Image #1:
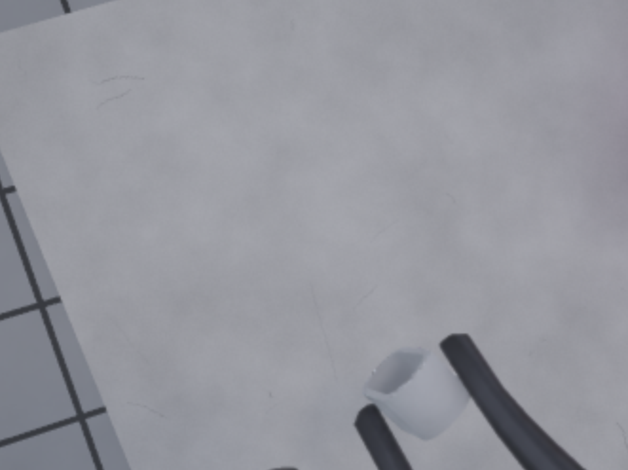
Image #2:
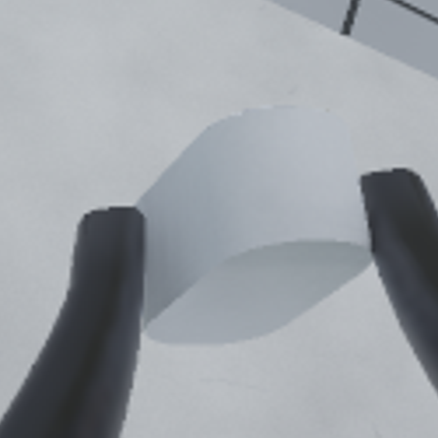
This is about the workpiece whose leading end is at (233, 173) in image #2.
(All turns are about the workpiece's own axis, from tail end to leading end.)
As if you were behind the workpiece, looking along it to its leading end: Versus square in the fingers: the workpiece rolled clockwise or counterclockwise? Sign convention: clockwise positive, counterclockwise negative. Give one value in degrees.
29
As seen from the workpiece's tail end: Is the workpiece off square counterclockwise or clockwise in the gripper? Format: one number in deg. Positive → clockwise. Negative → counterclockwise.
29
